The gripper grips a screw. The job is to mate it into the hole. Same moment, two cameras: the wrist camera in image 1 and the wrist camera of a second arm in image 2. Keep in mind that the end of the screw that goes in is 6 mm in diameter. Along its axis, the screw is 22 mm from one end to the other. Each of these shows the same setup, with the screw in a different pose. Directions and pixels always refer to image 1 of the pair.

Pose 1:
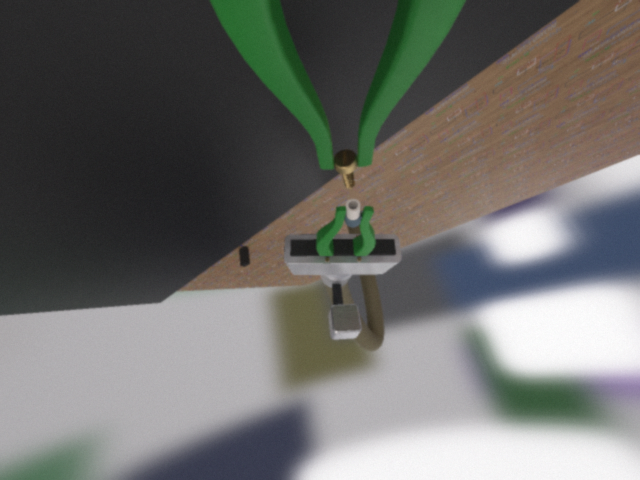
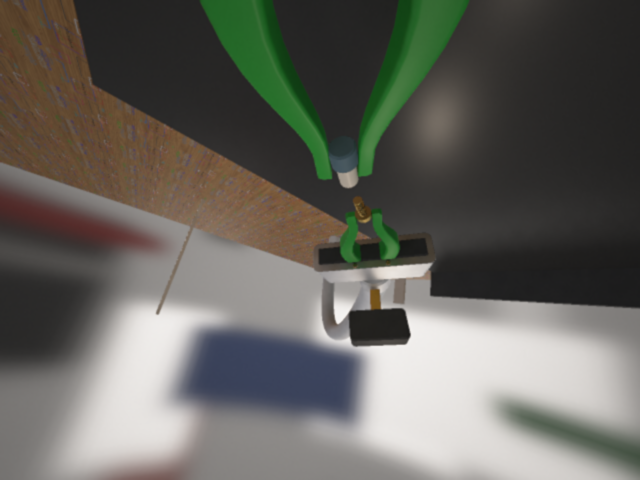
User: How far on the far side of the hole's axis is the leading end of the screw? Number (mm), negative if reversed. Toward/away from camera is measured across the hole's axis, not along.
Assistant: 0.7
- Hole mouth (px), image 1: (353, 205)
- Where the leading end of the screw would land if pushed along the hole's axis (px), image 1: (350, 204)

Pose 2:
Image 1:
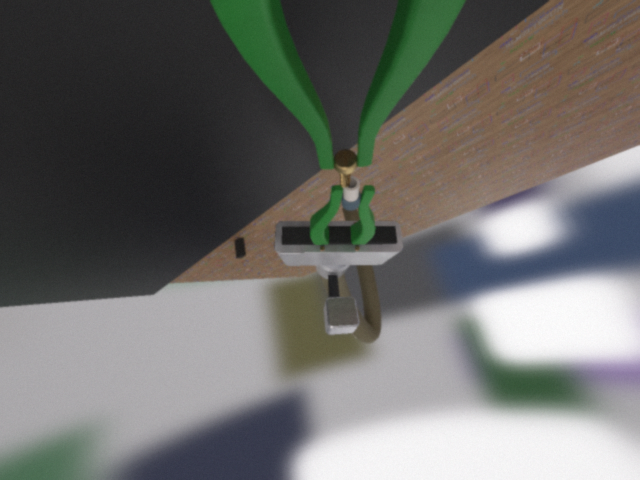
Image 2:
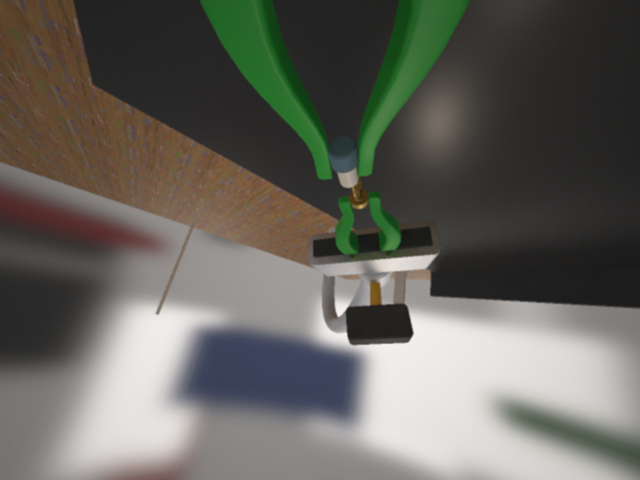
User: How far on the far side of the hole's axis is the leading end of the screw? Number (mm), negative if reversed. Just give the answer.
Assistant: -0.1
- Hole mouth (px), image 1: (351, 183)
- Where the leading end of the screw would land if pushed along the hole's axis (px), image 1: (345, 183)

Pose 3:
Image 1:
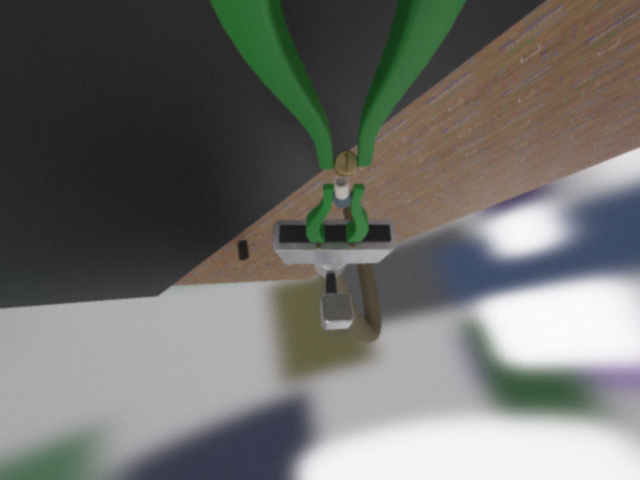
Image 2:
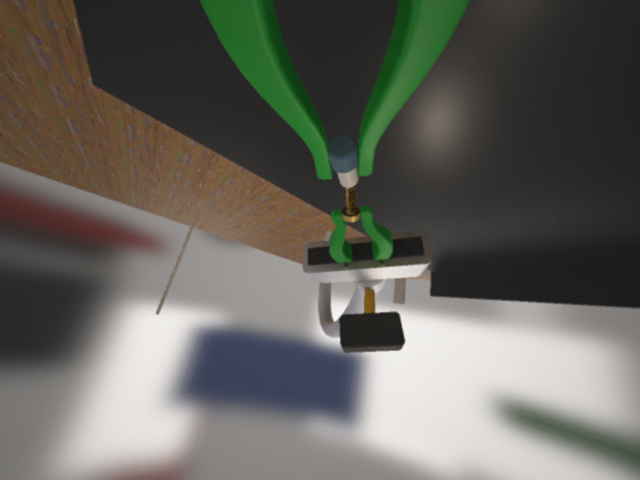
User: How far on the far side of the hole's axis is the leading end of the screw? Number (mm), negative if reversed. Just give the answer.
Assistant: 1.4
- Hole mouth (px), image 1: (341, 181)
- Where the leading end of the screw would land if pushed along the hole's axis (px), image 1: (341, 179)

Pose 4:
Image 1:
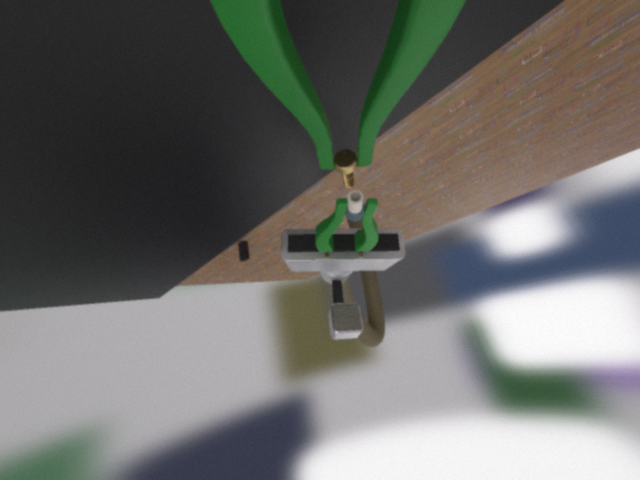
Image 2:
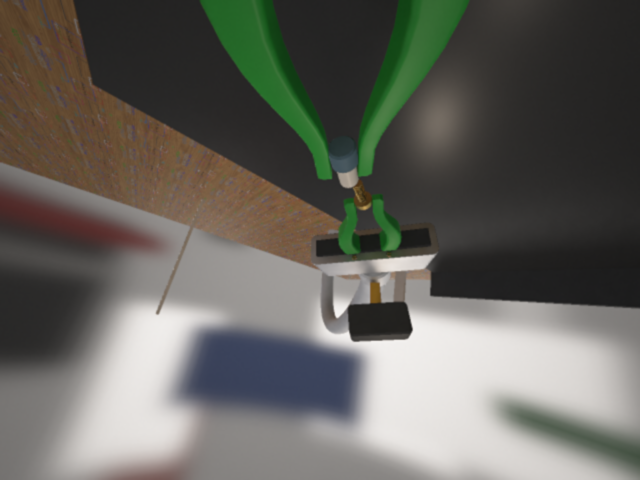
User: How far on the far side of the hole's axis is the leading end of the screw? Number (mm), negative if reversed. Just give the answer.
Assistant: 3.2
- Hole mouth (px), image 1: (355, 196)
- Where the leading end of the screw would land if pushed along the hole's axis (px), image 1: (349, 192)

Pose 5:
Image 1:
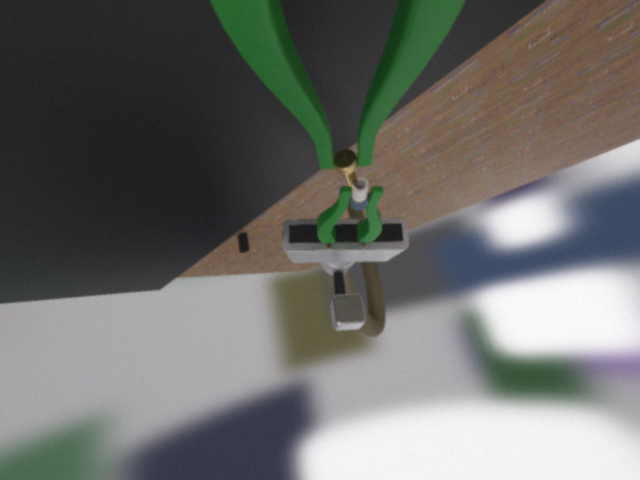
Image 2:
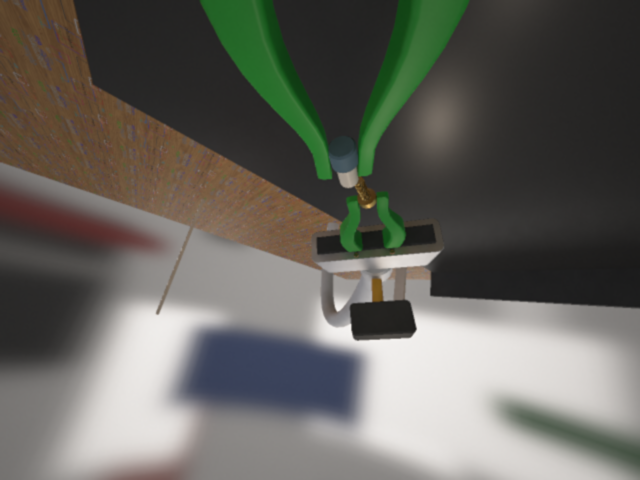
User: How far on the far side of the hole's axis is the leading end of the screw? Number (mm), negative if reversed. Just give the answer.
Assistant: 0.0
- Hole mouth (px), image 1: (360, 184)
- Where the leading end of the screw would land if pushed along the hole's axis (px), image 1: (352, 184)
